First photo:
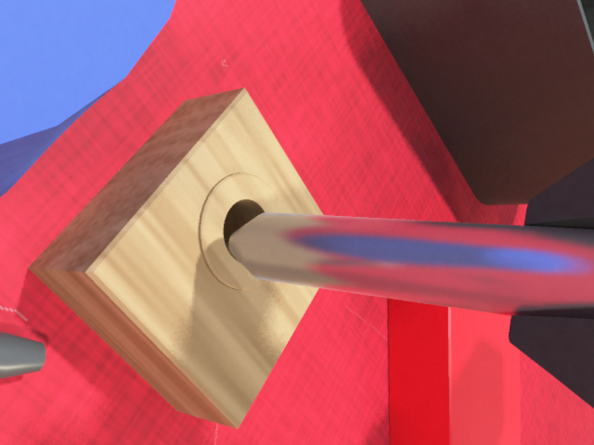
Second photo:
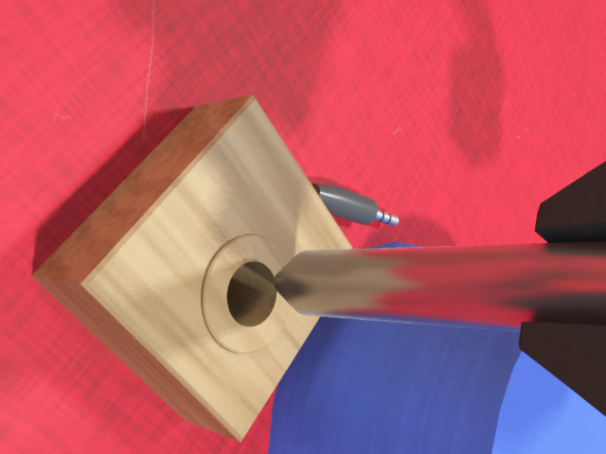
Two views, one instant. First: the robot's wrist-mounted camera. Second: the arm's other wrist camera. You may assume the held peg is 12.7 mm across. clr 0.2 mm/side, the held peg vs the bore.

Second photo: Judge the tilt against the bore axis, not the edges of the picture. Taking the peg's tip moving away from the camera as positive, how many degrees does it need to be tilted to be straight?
-2°

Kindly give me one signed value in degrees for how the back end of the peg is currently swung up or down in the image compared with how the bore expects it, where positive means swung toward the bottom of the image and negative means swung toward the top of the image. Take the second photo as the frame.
-3°

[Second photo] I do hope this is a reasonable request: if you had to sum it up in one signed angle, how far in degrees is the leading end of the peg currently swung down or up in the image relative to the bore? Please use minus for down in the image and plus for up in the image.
-3°

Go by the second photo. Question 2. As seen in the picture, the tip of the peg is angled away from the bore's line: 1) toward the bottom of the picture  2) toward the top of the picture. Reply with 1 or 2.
1

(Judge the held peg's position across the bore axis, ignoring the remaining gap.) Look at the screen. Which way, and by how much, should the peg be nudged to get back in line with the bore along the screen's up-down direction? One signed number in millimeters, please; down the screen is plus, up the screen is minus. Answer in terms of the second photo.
+3.1 mm

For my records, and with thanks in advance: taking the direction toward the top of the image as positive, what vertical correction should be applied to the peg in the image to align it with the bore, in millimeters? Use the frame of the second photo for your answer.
-3.1 mm

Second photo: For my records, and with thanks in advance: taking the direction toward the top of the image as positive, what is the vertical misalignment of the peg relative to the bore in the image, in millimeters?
+3.1 mm

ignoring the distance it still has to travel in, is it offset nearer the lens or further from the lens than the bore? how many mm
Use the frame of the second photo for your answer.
further from the lens, 5.1 mm

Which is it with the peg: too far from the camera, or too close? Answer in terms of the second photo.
Too far from the camera, 5.1 mm.
